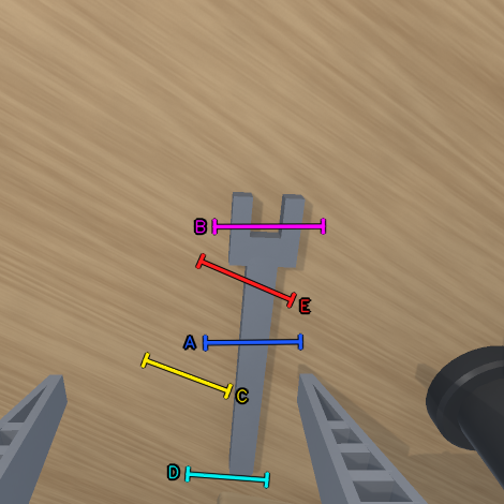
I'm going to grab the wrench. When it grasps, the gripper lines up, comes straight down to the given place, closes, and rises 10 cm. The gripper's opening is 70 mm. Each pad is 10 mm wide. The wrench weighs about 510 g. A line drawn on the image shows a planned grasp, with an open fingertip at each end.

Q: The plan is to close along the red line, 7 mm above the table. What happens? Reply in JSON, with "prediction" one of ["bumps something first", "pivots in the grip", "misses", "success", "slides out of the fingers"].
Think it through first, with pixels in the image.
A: Open fingertips: (200, 261) and (291, 300)
Way in: clear.
The fingers overlap it by 5 mm from their tips.
Width at the pads: 27 mm
Once gripped, the pads press on it about 25° from head-on.
Weight: about 510 g
Center of mass: (253, 341), 46 mm horizontally from the middle of where it's gripped
That's more twist than the pads can resist.
Answer: {"prediction": "pivots in the grip"}
